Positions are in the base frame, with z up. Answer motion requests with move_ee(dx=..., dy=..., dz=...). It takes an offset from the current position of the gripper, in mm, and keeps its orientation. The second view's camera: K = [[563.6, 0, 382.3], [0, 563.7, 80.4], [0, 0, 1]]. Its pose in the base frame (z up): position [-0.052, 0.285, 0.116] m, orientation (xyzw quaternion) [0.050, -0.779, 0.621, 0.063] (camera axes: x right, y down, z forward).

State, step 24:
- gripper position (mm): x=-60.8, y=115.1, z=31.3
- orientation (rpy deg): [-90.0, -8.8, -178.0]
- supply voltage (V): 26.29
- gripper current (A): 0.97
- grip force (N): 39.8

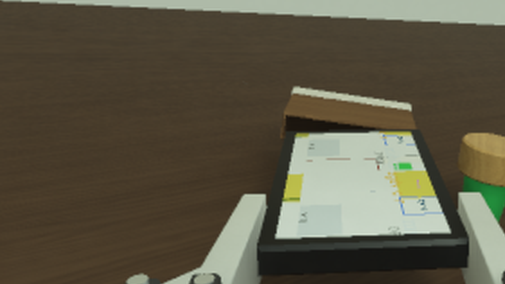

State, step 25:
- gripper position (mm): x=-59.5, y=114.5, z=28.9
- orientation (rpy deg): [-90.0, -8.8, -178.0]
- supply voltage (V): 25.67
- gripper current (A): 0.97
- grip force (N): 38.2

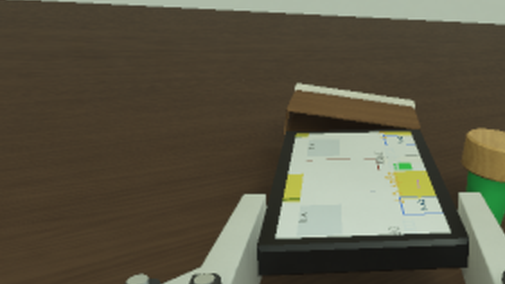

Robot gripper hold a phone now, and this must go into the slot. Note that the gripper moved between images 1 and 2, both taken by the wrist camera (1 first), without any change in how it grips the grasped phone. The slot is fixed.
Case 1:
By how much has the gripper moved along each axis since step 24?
x=1.3, y=-0.6, z=-2.4

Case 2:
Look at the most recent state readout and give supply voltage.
25.67 V

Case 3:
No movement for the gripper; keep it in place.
move_ee(dx=0.0, dy=0.0, dz=0.0)
